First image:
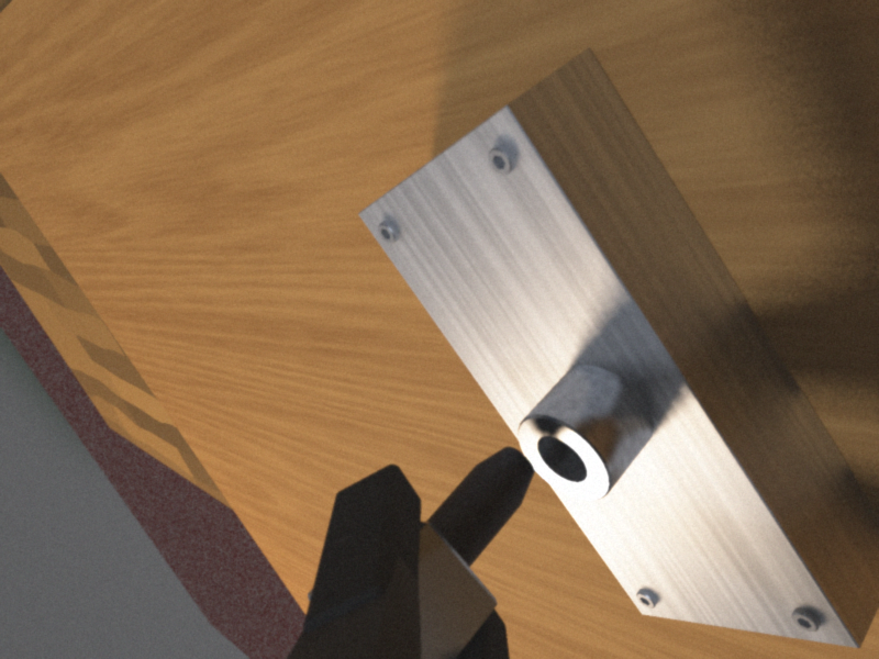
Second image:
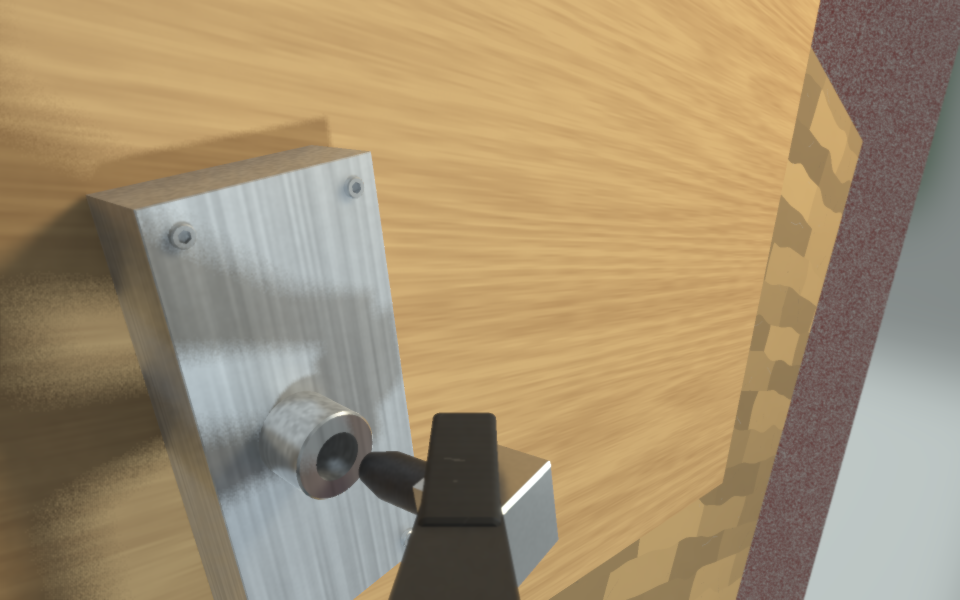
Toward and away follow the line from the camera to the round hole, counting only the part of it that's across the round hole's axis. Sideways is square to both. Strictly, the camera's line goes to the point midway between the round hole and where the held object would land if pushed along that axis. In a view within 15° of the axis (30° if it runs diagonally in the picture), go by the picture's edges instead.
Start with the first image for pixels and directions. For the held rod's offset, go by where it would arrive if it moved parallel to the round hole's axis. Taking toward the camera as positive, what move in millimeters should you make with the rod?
2.2 mm

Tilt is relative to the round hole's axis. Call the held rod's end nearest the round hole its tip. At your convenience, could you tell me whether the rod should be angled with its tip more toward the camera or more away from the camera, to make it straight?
Away

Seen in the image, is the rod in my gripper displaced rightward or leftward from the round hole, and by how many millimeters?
Leftward, 4.5 mm

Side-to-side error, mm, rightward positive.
-4.5 mm
